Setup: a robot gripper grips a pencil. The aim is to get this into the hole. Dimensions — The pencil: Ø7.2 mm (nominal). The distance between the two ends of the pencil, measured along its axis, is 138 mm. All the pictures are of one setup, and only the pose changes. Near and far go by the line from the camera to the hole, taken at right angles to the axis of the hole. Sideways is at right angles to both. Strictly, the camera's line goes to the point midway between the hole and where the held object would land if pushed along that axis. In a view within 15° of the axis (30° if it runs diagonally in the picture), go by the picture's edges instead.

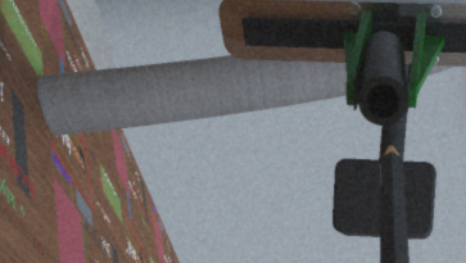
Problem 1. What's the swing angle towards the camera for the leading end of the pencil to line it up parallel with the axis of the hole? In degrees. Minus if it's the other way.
1
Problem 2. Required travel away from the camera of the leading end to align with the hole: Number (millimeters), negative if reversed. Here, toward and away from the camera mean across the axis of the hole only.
-1.2
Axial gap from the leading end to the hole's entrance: 29.6 mm

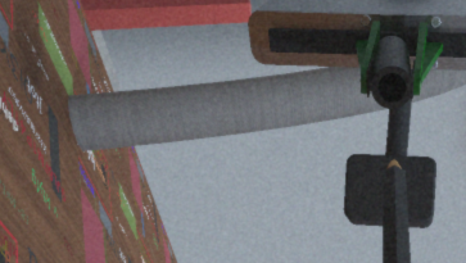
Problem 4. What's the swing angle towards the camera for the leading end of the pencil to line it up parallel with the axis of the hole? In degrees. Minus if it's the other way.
0
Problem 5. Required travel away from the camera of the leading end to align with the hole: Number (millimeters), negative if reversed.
0.0
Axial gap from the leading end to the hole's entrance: 69.1 mm

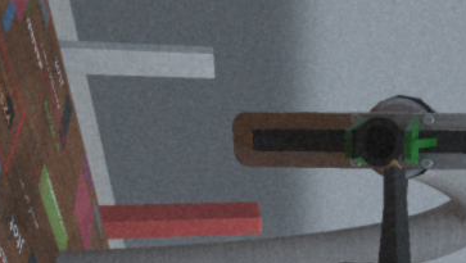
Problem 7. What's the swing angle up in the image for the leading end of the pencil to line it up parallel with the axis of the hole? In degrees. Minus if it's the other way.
-20
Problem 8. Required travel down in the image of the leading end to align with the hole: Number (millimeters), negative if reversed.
-4.2
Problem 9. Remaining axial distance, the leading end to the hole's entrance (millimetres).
Hard to tell when looking along the axis: about 17 to 39 mm. A look from the side would settle it.

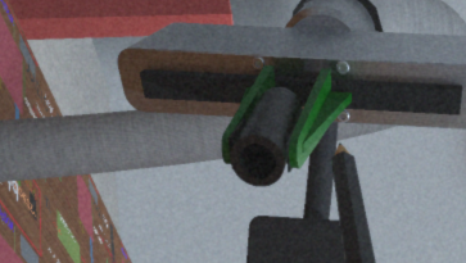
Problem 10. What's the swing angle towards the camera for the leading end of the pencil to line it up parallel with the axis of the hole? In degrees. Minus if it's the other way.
0
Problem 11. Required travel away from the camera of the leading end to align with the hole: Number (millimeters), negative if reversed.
15.4
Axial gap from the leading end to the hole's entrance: 2.7 mm

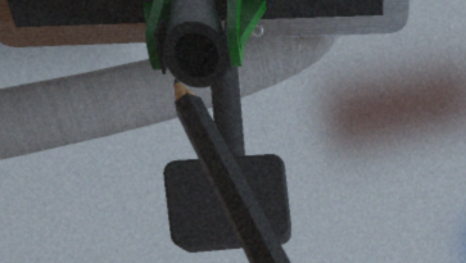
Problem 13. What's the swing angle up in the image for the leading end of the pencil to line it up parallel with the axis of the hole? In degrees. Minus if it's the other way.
-14
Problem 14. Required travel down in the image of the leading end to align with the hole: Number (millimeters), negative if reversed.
-2.7
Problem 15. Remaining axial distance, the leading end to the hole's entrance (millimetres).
Hard to tell when looking along the axis: about 1 to 19 mm. A look from the side would settle it.

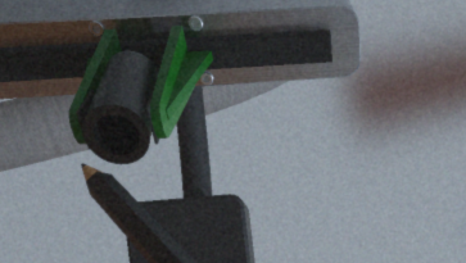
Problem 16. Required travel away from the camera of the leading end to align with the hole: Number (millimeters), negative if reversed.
-6.5
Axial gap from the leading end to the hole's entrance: 10.2 mm

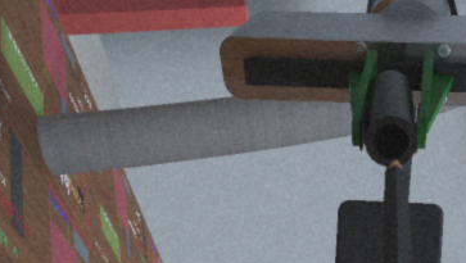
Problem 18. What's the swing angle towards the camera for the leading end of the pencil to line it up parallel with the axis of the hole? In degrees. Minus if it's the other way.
0
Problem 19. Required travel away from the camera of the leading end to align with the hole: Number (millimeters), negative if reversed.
-1.4
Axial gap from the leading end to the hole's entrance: 10.1 mm
